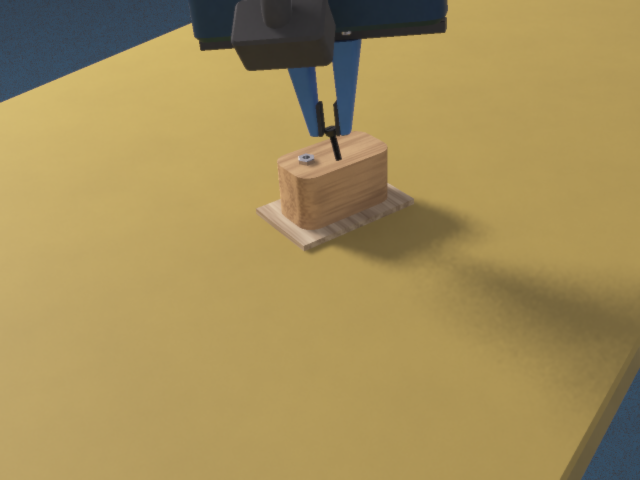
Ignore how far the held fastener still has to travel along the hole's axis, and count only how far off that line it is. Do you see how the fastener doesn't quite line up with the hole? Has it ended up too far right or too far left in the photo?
It's ended up too far right.
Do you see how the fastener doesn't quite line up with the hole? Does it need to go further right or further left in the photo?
It needs to go further left.
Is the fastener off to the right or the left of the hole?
It's off to the right.
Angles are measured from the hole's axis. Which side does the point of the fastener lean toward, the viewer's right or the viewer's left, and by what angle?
The viewer's right, 11°
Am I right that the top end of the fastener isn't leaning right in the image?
Yes
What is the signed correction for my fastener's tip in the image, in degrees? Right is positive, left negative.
-11°
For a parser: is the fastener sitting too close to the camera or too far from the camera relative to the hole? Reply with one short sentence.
It is too close to the camera.
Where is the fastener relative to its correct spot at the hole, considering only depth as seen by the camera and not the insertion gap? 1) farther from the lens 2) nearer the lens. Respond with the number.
2
